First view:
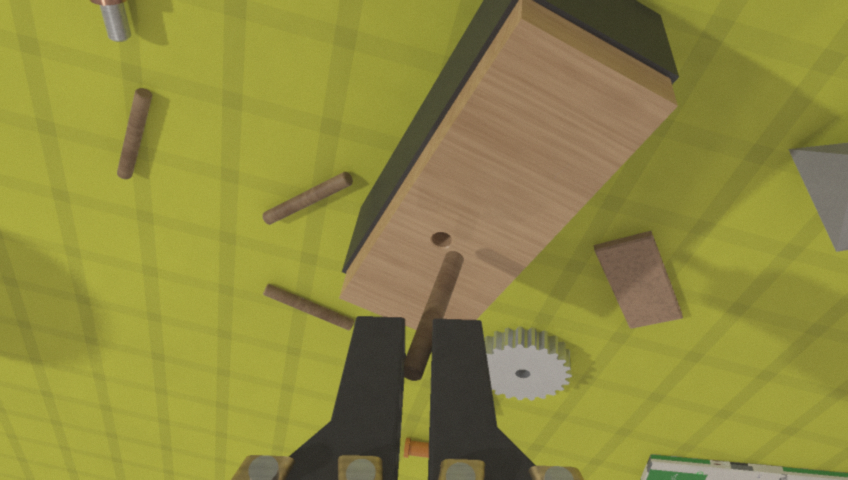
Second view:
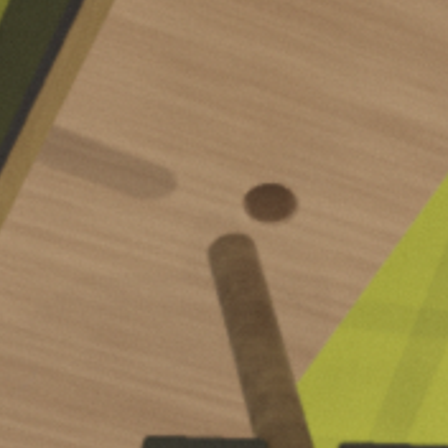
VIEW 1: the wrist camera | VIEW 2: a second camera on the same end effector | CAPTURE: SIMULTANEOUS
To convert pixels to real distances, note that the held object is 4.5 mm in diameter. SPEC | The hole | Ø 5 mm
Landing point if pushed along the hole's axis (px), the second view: [229, 208]

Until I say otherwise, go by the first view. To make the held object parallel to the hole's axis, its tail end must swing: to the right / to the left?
Right

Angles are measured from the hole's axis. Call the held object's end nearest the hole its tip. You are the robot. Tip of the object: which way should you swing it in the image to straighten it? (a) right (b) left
b
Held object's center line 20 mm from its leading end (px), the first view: [430, 321]
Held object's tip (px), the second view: [230, 248]
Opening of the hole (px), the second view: [269, 205]
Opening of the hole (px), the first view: [441, 240]

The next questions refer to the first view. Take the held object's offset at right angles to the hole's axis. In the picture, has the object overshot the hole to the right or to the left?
It has overshot to the right.

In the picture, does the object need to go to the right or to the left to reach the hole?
It needs to go to the left.
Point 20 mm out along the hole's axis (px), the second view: [278, 369]

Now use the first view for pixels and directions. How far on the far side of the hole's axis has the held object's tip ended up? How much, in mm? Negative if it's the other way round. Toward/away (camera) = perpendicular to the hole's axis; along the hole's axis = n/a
0
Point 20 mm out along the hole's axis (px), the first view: [431, 304]
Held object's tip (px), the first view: [455, 257]
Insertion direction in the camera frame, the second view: [-0.06, -0.70, 0.72]
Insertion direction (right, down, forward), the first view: [0.13, -0.69, 0.71]
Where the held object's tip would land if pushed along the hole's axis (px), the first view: [457, 241]

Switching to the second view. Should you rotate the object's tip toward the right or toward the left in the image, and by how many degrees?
Toward the right, 9°

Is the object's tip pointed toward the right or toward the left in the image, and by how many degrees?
Toward the left, 9°
